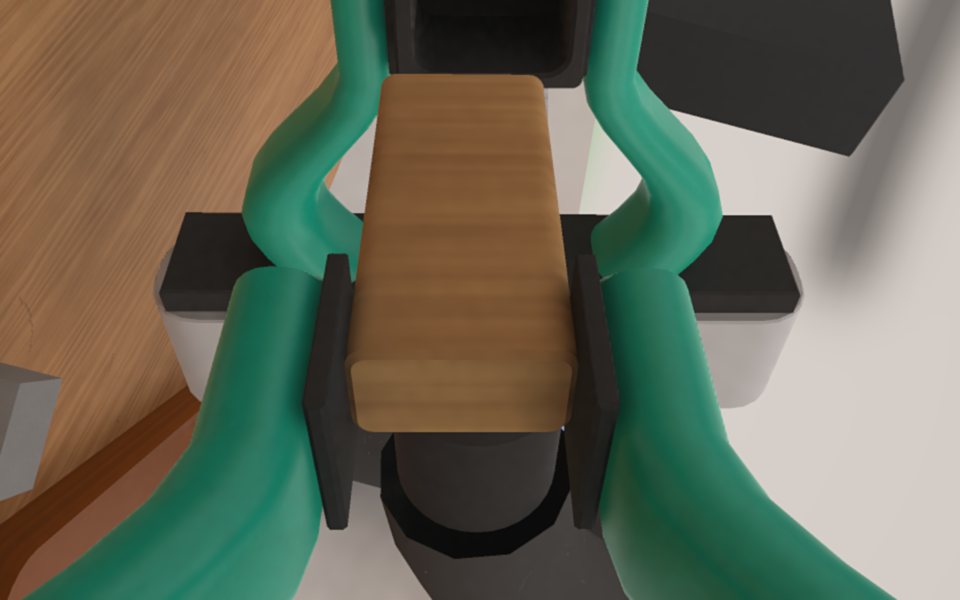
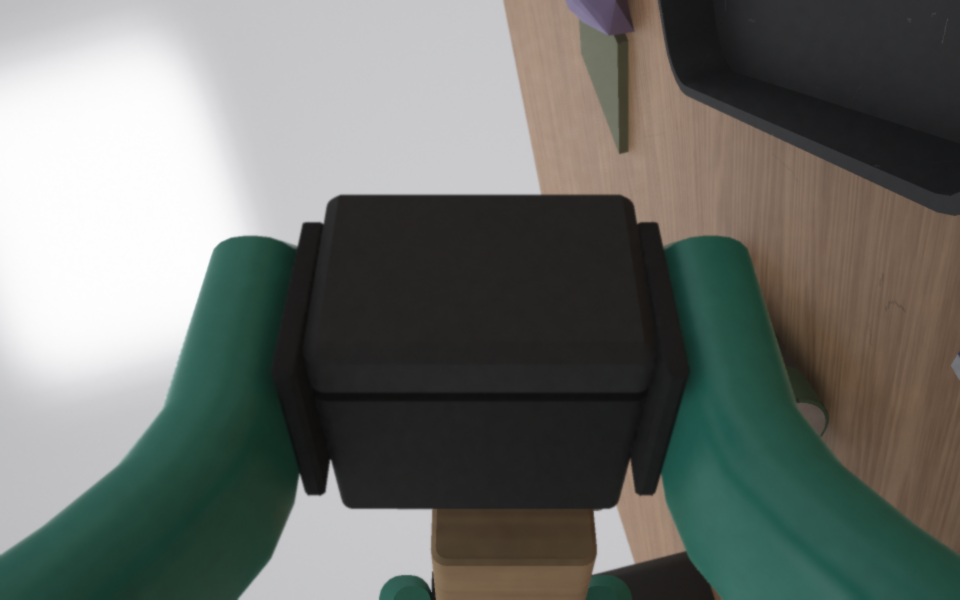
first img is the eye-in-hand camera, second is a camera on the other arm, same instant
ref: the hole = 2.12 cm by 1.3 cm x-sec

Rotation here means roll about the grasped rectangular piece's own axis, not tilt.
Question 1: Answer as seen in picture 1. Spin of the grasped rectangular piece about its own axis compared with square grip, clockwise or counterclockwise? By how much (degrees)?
0 degrees
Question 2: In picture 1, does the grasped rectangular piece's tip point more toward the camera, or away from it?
Away
